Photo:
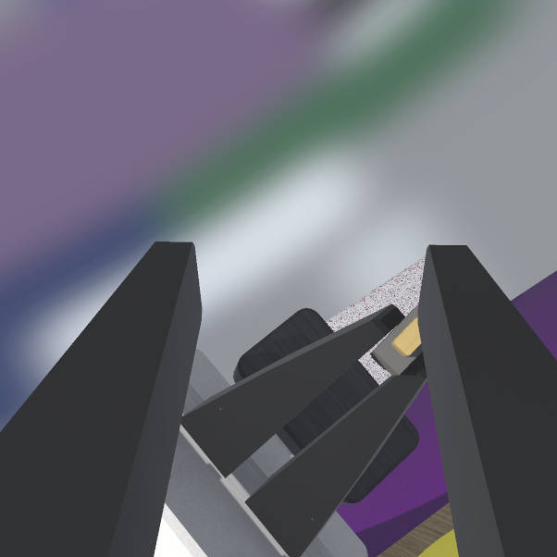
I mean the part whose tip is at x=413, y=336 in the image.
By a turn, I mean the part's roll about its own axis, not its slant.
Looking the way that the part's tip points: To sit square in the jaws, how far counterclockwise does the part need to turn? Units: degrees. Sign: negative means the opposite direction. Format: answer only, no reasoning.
4
